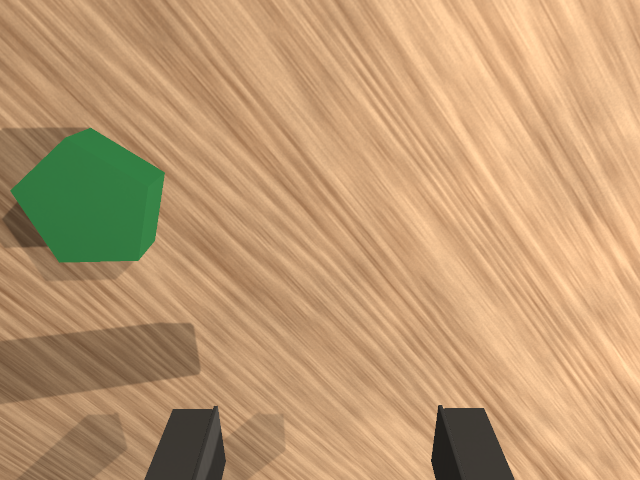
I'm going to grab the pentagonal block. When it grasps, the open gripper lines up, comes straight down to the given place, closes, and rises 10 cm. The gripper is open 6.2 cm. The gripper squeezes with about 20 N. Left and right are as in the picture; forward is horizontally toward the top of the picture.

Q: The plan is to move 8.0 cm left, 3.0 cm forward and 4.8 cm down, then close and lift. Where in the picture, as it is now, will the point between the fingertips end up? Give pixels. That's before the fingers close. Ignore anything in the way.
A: (108, 264)

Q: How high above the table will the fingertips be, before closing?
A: 1.0 cm

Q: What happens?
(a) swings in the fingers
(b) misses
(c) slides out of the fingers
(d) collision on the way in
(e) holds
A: e

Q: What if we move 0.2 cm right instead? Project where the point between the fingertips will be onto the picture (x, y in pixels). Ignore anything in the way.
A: (333, 433)

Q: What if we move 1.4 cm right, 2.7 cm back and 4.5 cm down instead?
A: (359, 391)

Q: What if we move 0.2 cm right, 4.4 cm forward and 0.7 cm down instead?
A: (336, 291)

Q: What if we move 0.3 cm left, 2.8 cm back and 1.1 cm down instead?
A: (318, 468)

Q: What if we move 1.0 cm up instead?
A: (328, 464)

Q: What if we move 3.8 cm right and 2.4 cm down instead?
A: (439, 377)
